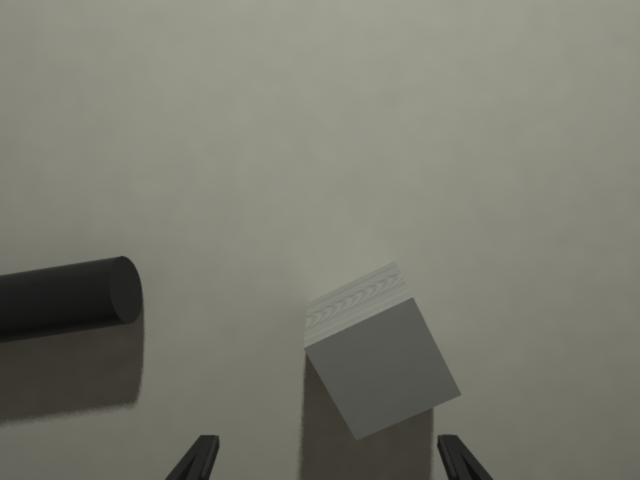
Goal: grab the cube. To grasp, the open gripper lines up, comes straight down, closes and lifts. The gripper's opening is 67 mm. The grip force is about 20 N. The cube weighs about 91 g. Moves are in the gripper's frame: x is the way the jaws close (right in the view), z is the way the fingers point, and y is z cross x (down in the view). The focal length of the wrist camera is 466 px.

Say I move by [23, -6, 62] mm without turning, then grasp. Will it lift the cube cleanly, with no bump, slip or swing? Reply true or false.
true

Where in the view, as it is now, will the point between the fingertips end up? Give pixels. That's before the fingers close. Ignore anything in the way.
[379, 333]
